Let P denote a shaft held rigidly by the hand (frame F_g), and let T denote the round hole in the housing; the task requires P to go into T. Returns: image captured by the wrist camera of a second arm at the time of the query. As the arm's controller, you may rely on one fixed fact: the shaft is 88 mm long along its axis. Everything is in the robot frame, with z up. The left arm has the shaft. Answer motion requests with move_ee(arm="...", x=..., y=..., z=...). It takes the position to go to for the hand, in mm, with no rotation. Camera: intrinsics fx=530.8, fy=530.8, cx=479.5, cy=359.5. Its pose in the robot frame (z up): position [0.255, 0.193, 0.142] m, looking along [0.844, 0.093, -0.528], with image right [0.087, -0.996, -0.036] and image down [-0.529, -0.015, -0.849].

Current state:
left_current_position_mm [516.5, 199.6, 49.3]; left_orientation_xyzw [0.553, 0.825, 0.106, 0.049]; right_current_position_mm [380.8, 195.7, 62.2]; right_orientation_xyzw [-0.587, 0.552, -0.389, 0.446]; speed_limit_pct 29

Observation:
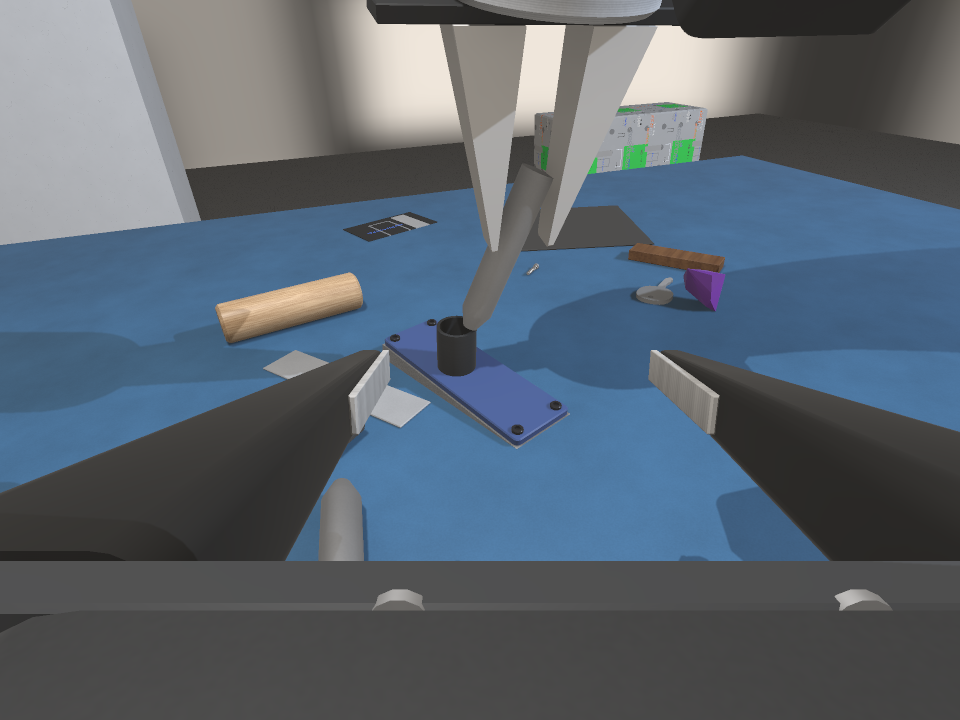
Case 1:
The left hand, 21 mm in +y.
move_ee(arm="left", x=516.5, y=220.6, z=49.3)
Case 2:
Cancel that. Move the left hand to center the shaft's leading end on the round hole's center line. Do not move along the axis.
move_ee(arm="left", x=518.4, y=207.2, z=49.9)
